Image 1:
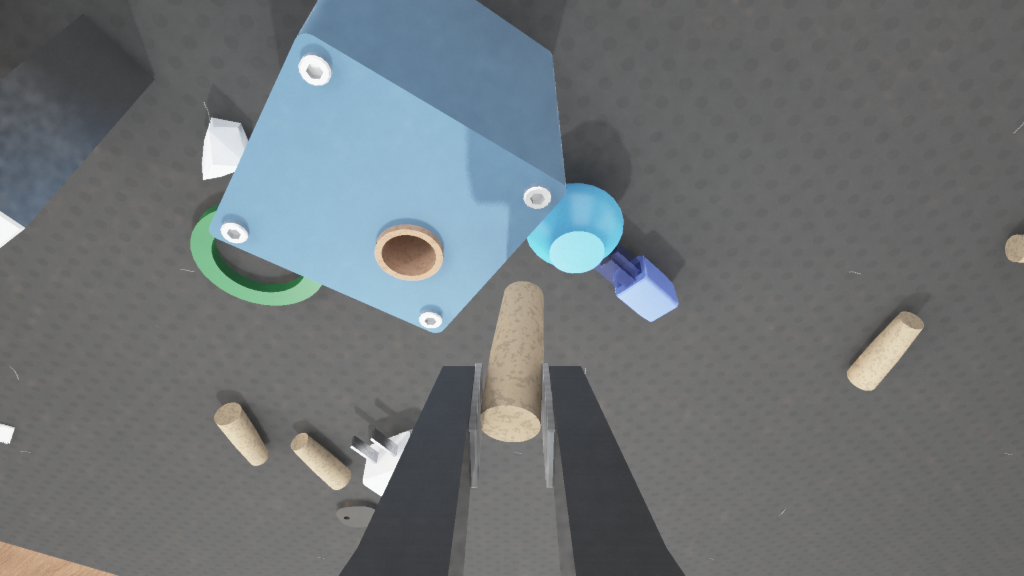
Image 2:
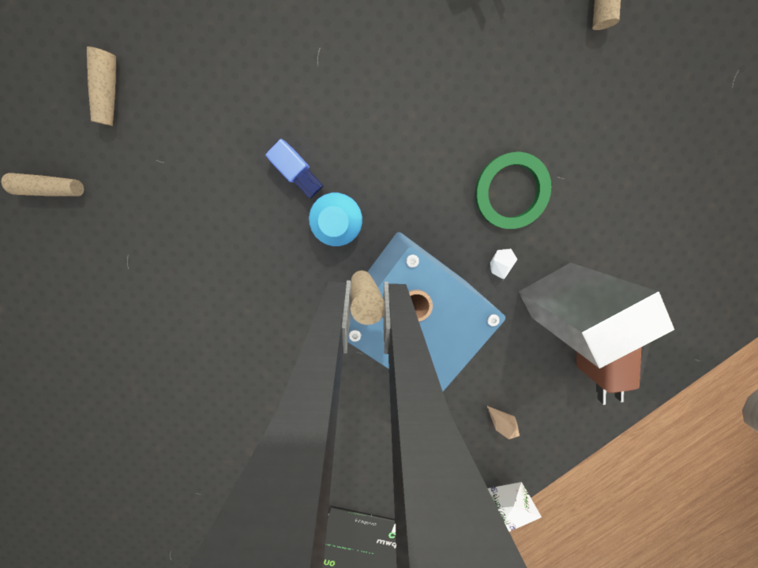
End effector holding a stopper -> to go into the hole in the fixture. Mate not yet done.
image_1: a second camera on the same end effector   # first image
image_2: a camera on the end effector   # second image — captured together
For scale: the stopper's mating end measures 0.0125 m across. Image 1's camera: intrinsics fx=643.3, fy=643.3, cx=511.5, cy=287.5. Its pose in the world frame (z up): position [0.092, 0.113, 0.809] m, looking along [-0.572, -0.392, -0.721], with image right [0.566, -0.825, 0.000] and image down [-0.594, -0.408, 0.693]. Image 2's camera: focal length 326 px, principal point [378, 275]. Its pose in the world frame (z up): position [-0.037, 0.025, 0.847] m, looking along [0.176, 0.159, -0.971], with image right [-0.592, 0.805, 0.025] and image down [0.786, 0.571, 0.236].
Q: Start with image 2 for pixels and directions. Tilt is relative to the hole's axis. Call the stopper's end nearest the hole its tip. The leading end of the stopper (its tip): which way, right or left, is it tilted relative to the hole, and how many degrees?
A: Left, 5°
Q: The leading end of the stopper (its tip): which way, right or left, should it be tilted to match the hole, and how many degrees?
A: Right, 5°
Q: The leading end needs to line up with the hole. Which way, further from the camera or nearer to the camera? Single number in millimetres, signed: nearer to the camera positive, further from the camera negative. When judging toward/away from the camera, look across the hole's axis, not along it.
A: -19
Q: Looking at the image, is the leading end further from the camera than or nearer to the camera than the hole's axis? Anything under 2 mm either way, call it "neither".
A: Nearer
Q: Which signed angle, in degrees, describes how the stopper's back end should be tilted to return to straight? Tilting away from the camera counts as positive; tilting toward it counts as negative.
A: -2°
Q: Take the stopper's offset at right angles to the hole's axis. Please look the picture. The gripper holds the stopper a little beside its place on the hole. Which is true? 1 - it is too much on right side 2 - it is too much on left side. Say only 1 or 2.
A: 2
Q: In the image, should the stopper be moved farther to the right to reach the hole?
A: Yes
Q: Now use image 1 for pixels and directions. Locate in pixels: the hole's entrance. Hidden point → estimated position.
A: [408, 256]
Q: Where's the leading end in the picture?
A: [523, 295]
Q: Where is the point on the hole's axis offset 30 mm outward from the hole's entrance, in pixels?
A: [392, 350]
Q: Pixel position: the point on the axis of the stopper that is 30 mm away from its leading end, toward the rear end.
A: [513, 389]
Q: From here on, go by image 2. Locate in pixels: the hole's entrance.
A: [416, 306]
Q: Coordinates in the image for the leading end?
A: [361, 280]
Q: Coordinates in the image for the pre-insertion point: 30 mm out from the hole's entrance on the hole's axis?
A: [426, 330]
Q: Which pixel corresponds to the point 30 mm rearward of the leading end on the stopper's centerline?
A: [366, 300]
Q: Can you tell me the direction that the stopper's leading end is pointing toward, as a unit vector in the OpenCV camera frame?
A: [-0.11, -0.25, 0.96]
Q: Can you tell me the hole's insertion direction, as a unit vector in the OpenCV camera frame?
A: [-0.03, -0.24, 0.97]
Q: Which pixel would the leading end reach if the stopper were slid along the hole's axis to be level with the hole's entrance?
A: [361, 280]
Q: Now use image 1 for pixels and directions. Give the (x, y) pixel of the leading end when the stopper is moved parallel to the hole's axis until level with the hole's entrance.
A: [523, 294]
